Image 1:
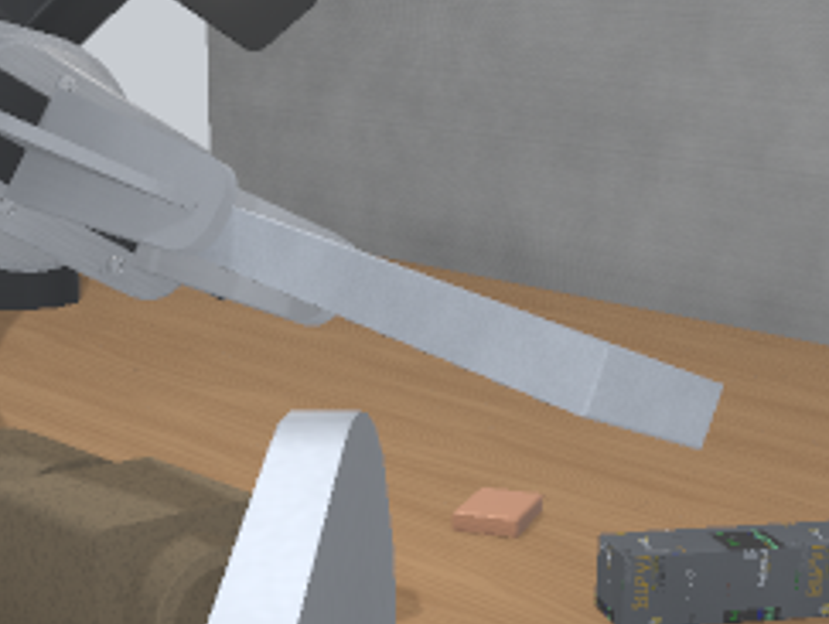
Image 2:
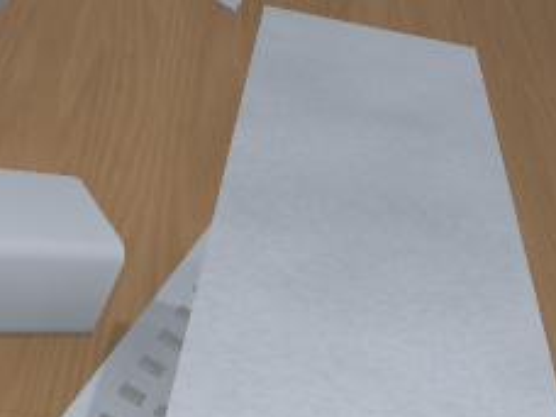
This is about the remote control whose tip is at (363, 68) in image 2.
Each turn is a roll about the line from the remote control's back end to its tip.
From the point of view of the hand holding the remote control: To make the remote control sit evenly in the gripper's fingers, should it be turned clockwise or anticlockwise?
Anticlockwise
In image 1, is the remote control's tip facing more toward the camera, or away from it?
Toward
